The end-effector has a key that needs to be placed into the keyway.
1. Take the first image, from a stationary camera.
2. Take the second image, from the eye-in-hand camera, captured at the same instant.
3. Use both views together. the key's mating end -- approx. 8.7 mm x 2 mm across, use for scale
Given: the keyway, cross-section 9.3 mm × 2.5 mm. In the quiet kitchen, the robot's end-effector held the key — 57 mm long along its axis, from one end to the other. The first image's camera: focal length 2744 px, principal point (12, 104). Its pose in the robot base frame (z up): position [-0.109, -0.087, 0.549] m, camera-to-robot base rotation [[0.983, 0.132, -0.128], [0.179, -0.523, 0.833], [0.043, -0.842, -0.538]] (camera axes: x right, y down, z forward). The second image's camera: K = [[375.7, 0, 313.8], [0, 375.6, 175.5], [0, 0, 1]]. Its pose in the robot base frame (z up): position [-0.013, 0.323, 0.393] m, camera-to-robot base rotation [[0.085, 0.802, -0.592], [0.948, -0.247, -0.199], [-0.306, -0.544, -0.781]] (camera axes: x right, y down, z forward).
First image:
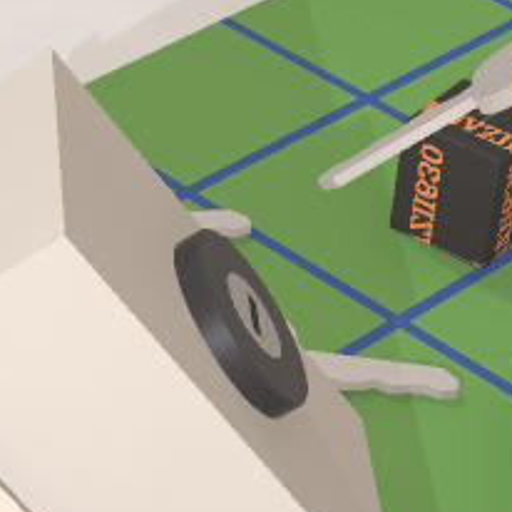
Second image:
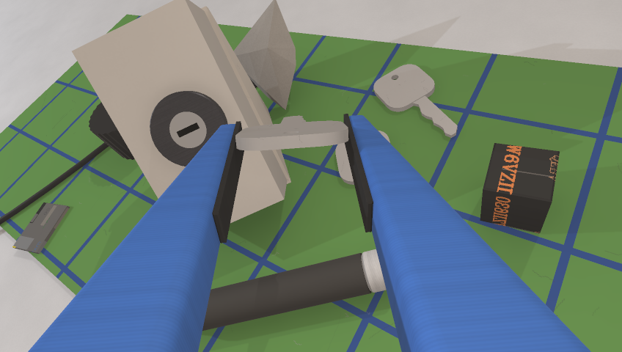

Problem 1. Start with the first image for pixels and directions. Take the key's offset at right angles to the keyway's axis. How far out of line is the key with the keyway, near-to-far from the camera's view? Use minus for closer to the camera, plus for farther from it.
+42.1 mm
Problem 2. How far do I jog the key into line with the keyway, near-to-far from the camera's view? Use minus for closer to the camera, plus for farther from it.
-42.1 mm
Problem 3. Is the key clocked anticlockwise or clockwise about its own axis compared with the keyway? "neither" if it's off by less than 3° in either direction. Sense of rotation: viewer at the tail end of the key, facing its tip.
clockwise
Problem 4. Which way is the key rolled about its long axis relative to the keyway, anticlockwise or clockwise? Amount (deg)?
21° clockwise
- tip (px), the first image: (322, 183)
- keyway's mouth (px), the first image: (254, 315)
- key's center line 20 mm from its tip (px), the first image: (425, 123)
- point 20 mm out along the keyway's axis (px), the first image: (367, 251)
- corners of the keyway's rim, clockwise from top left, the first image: (246, 291), (255, 302), (262, 339), (252, 328)
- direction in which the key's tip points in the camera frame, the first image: [-0.81, 0.50, 0.30]
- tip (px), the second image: (296, 118)
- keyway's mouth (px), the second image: (188, 130)
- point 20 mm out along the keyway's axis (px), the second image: (171, 137)
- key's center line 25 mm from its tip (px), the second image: (294, 125)
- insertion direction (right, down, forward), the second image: [-0.03, -0.24, 0.97]
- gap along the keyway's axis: 9.9 mm
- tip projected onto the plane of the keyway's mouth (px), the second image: (296, 116)
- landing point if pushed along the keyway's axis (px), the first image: (271, 213)
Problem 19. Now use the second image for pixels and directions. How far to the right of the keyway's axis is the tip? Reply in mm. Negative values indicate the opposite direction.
43.6
